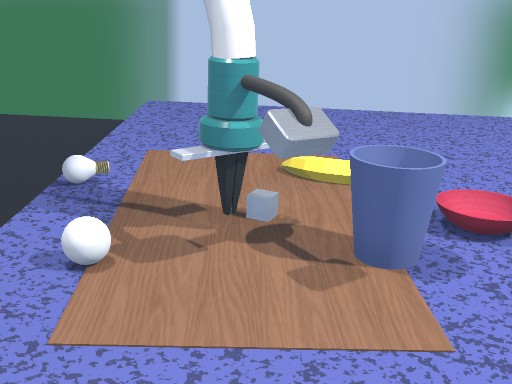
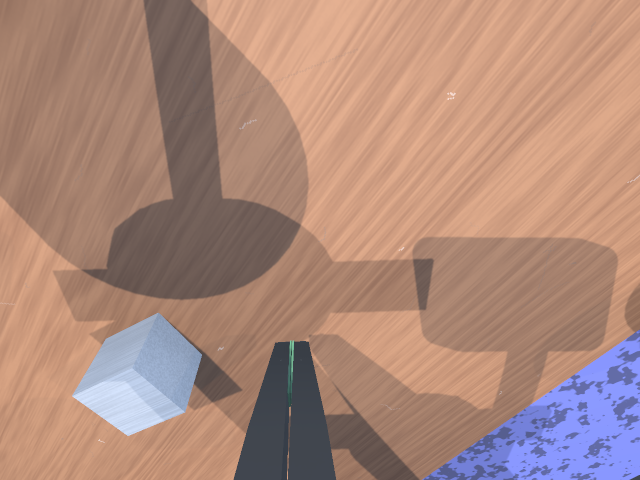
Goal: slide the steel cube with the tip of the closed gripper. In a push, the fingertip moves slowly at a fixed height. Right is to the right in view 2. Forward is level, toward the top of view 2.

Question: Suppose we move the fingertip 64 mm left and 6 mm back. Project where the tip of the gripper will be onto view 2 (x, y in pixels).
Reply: (108, 363)

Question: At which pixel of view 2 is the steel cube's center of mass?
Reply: (143, 373)

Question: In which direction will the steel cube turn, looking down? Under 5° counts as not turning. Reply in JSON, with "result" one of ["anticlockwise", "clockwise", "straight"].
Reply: {"result": "anticlockwise"}

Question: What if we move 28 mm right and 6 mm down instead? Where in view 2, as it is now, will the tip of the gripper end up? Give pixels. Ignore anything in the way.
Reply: (371, 333)
